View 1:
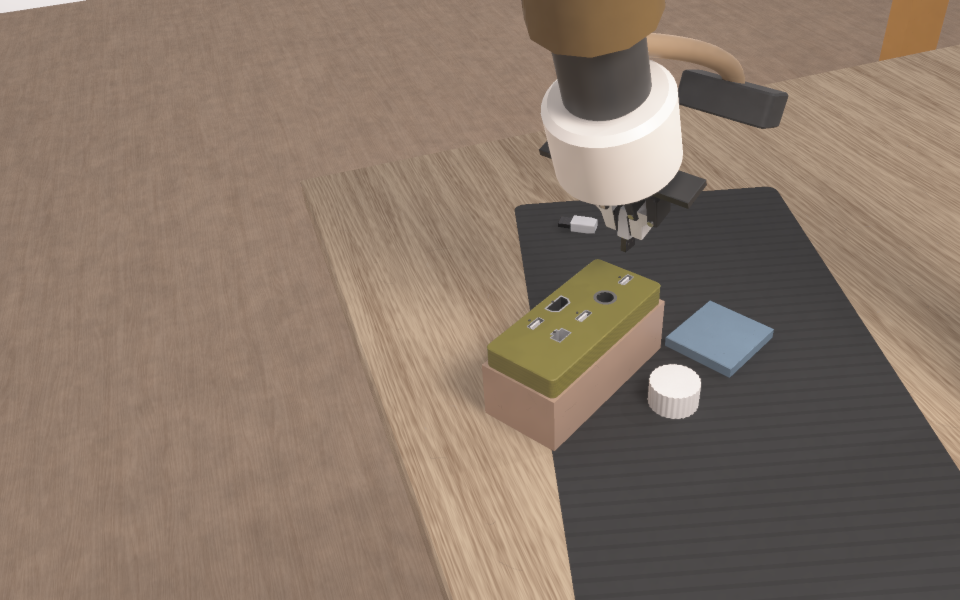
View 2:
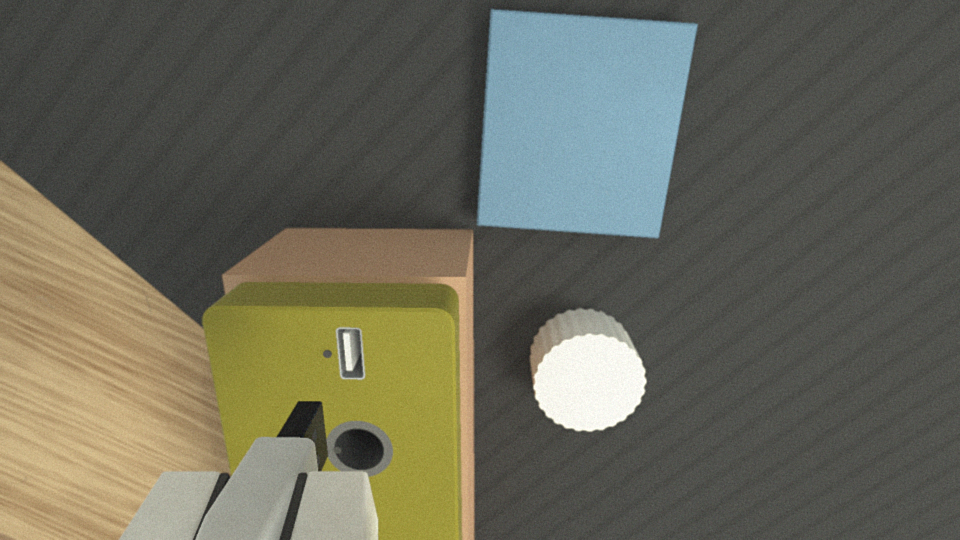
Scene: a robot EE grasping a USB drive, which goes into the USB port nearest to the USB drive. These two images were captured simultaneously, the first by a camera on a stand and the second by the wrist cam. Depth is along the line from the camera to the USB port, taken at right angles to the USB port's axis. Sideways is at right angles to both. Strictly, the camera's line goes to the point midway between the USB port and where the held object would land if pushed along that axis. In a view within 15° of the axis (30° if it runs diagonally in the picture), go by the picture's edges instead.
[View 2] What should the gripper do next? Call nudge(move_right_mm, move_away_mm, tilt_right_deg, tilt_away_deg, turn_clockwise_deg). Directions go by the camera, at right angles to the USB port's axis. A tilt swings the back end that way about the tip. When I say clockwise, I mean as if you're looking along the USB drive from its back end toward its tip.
nudge(-0.3, -0.1, 0, 0, 0)
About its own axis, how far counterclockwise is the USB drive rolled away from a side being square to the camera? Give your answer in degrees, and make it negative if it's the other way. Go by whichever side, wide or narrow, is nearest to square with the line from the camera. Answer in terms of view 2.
28.2
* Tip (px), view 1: [627, 247]
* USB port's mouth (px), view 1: [625, 279]
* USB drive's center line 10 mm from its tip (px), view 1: [628, 236]
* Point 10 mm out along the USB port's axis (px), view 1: [626, 268]
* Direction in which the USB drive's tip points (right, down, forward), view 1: [0.06, 0.80, 0.60]
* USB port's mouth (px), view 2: [350, 353]
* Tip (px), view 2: [313, 428]
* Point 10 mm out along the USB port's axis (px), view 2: [339, 376]
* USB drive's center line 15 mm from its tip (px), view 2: [283, 486]
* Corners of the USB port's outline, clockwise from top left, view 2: [337, 328], [359, 329], [363, 377], [342, 377]
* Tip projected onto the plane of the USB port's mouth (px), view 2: [351, 354]
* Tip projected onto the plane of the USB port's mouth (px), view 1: [625, 280]
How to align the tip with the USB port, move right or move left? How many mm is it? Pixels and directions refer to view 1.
0.1 mm left
